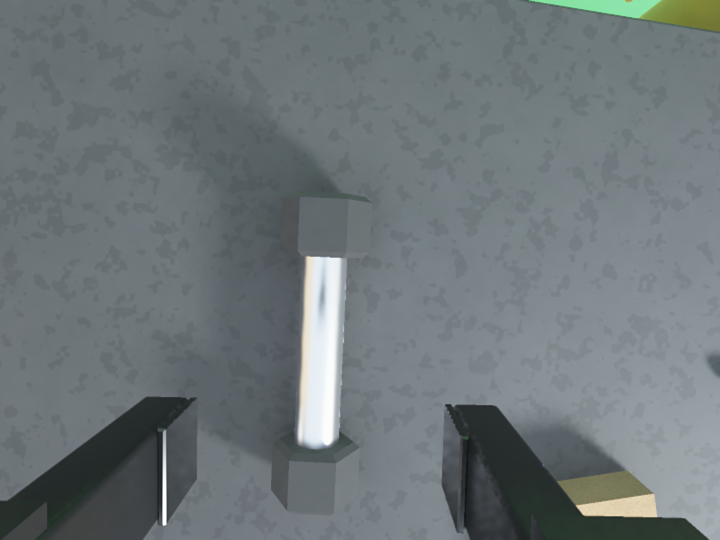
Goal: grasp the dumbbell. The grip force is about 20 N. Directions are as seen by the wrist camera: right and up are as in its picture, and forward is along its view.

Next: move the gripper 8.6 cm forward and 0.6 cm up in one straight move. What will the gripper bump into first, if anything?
Nothing

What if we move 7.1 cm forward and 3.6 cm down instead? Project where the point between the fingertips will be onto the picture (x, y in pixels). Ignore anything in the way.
[333, 471]

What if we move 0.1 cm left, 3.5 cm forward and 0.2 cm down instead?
[326, 412]
